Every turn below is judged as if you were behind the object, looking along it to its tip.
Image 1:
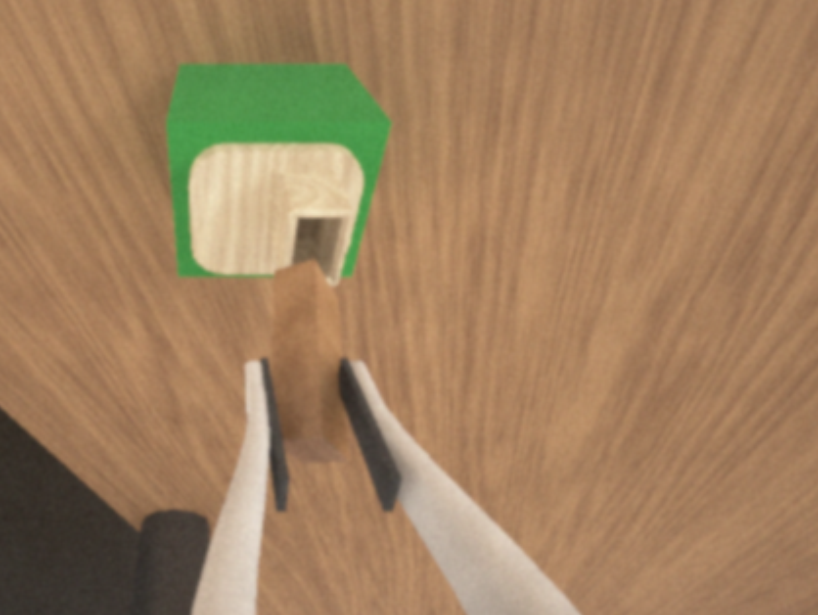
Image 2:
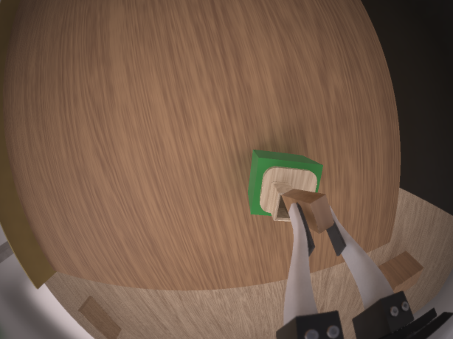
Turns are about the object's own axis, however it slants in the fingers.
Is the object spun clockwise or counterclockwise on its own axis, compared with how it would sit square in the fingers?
Counterclockwise
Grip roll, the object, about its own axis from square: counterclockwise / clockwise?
Counterclockwise
